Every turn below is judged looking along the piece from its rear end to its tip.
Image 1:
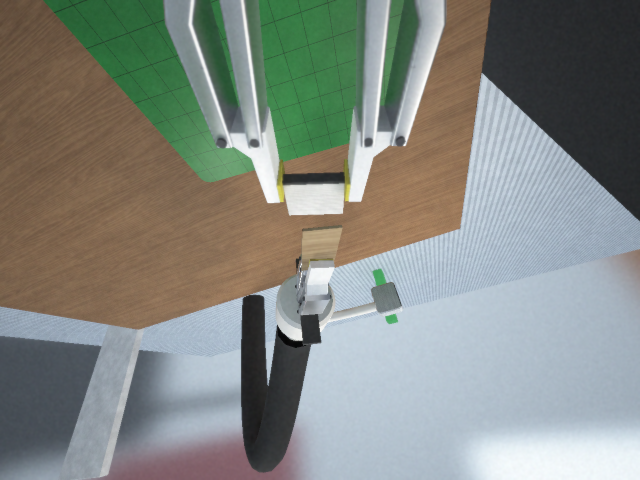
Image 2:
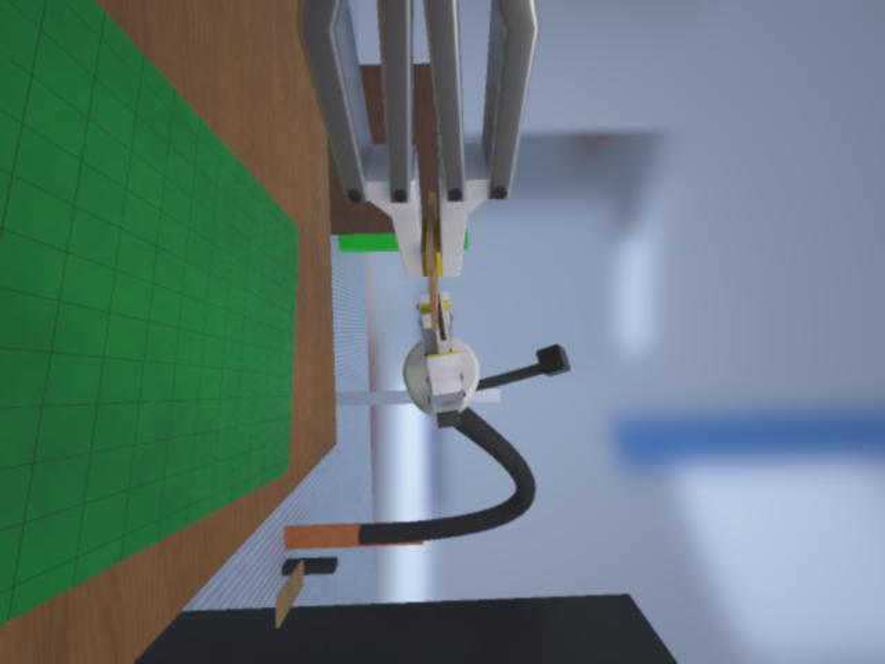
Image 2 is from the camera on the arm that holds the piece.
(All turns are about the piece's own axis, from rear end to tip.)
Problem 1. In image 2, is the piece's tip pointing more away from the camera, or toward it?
away
